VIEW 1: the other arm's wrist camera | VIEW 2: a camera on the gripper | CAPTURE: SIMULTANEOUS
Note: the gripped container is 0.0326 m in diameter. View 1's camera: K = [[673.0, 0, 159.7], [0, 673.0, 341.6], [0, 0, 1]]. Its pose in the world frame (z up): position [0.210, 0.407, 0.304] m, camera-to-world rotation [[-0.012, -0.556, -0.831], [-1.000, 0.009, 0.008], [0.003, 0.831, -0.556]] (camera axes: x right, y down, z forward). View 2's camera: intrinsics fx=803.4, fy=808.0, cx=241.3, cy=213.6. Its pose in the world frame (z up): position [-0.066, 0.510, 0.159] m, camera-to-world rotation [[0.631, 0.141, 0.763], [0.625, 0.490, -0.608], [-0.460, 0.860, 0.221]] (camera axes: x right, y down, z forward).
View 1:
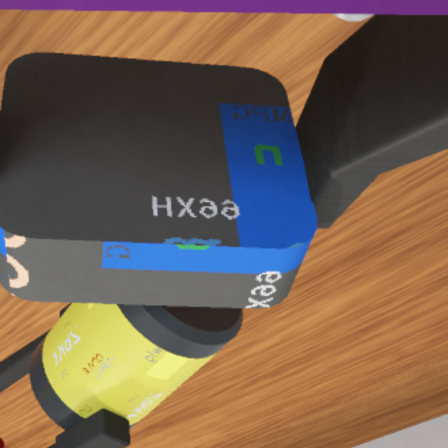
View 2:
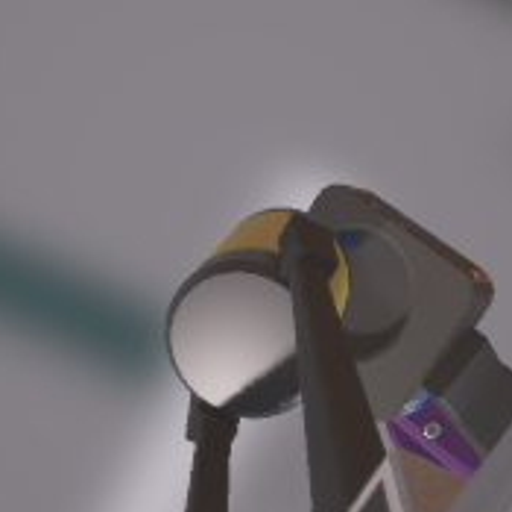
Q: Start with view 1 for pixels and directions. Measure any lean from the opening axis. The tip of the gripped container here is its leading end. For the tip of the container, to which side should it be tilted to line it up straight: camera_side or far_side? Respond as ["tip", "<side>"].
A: ["tip", "camera_side"]
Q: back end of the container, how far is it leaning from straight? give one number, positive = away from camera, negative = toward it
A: -9°
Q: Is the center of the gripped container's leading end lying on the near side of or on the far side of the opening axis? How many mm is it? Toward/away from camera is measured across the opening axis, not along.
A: far side, 2.1 mm
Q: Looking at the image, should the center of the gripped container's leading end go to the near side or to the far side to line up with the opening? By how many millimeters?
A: near side, 2.1 mm
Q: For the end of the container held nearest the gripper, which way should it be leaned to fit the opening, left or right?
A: right
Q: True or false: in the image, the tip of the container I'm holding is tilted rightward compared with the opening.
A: True
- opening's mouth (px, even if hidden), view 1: [157, 206]
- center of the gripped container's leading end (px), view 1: [189, 276]
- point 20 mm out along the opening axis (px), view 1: [147, 274]
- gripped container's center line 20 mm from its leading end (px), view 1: [141, 327]
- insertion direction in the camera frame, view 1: [0.11, -0.56, -0.82]
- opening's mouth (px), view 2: [349, 291]
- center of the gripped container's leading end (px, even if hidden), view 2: [285, 269]
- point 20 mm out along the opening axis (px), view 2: [313, 292]
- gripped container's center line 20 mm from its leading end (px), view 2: [271, 294]
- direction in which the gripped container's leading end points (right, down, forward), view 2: [0.22, -0.22, 0.95]
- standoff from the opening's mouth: 20.7 mm
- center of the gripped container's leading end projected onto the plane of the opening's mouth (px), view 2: [324, 270]
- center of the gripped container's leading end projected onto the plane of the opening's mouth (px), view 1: [205, 208]
